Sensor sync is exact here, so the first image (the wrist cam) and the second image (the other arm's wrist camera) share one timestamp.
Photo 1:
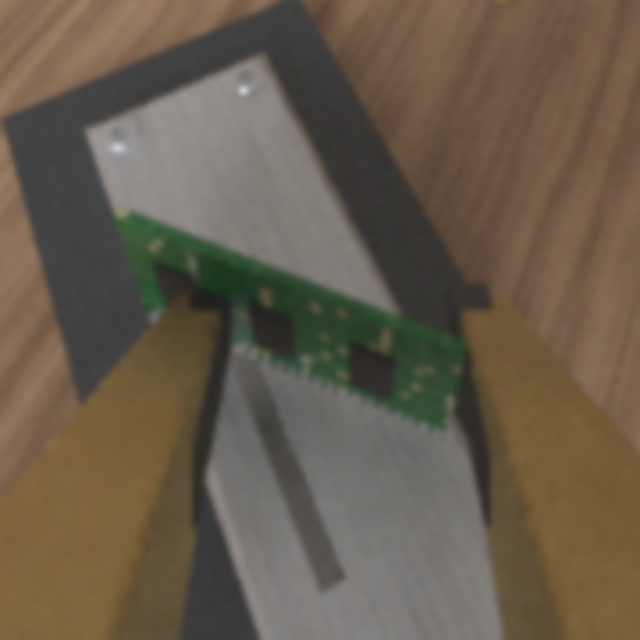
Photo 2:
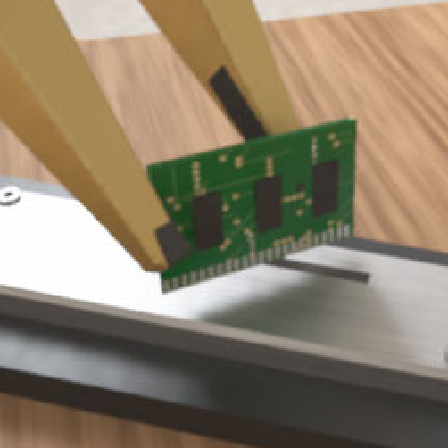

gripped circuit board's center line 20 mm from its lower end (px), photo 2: [259, 192]
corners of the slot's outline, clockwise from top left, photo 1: [188, 252], [209, 242], [346, 578], [321, 594]
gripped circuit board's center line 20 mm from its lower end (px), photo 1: [286, 317]
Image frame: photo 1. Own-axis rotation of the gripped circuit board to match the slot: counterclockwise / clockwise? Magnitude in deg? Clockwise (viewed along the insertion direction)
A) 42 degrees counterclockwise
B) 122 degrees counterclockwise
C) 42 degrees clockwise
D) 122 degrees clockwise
C
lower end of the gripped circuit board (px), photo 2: [262, 262]
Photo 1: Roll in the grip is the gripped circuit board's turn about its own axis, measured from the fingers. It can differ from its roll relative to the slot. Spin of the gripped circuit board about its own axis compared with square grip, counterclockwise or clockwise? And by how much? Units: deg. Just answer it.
clockwise, 21 degrees
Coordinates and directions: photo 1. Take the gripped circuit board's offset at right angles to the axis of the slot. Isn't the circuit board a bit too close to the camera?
No
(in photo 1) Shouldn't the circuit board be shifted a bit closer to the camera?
Yes
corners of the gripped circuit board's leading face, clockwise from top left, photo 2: [162, 290], [349, 232], [352, 236], [164, 295]
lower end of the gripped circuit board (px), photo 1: [291, 369]
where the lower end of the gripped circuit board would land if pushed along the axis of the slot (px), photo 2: [262, 275]
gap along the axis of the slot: 4.1 mm
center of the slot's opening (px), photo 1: [258, 397]
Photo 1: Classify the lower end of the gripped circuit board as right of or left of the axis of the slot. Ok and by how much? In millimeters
right, 5.3 mm
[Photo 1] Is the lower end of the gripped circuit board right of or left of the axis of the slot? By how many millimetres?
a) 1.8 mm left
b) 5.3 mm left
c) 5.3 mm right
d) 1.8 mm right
c
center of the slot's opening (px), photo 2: [271, 260]
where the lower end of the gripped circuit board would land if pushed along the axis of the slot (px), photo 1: [292, 378]
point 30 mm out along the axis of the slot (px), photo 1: [245, 321]
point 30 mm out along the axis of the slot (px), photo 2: [267, 156]
